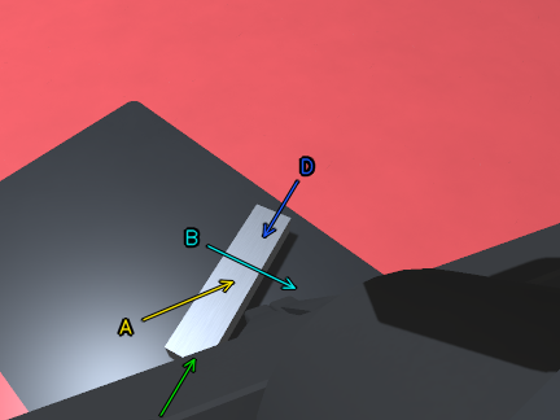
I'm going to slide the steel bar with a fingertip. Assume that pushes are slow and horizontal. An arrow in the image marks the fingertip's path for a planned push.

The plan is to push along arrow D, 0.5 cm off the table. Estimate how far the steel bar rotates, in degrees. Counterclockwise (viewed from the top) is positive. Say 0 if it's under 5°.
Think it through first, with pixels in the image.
The push goes from (297, 181) to (264, 235).
In the image, it goes mostly down.
The center of mass is at (233, 283).
The push's line passes through the center of mass.
Pushing down, through the center of mass, slides it with almost no turn.
Answer: 0
